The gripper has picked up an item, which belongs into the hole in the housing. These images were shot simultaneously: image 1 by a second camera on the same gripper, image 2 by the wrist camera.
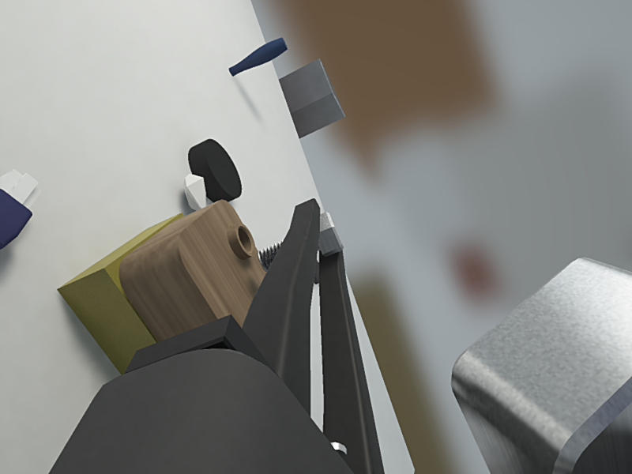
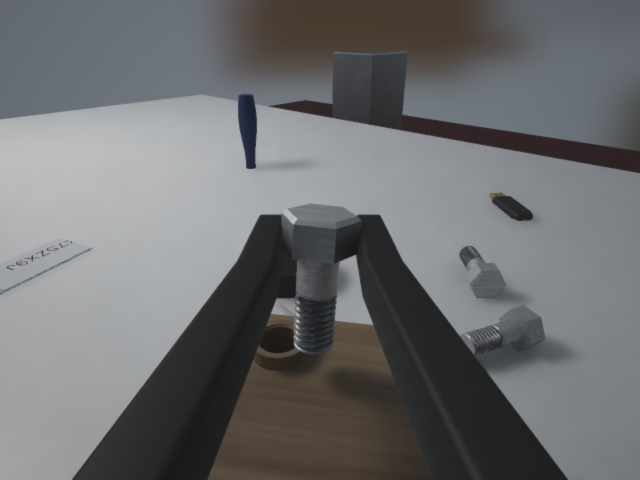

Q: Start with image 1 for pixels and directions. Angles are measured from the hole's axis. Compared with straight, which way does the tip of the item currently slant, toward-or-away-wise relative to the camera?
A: Toward the camera

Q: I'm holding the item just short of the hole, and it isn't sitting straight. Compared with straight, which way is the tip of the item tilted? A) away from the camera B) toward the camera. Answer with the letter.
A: B

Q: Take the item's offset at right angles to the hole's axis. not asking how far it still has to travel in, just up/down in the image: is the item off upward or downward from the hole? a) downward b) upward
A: a

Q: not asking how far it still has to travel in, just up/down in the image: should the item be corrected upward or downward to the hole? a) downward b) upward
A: b

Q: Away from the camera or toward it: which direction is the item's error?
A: Toward the camera.

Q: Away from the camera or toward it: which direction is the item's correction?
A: Away from the camera.

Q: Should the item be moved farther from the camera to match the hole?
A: Yes
